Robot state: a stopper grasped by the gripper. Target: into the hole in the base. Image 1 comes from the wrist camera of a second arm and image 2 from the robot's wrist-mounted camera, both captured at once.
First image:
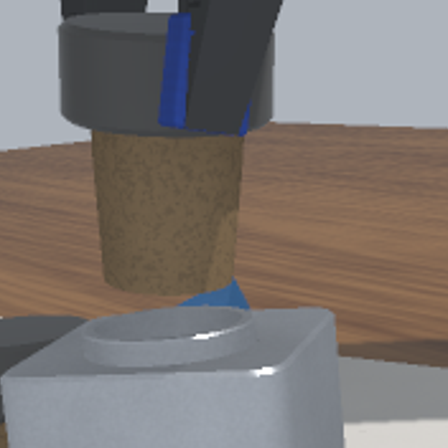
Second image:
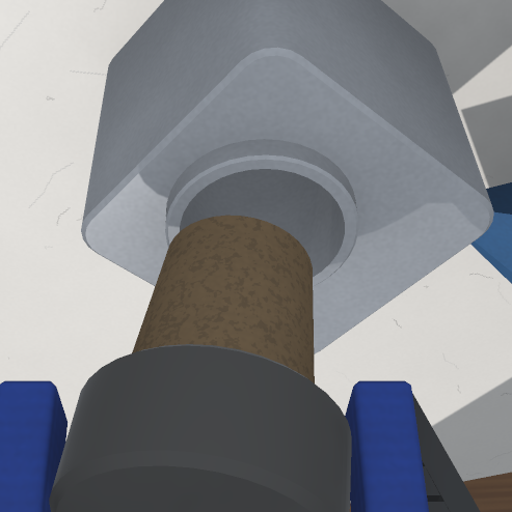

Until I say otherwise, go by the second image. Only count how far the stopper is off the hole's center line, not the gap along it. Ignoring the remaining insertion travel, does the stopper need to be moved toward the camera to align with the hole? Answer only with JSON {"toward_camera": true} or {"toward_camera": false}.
{"toward_camera": false}

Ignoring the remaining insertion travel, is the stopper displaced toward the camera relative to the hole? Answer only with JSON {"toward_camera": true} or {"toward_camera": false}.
{"toward_camera": true}

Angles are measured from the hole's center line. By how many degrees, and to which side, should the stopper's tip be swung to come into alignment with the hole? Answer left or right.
8 degrees, left

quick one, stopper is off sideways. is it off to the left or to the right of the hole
to the left

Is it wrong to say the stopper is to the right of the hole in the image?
Yes

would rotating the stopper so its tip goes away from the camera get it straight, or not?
yes

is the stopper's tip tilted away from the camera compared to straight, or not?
no
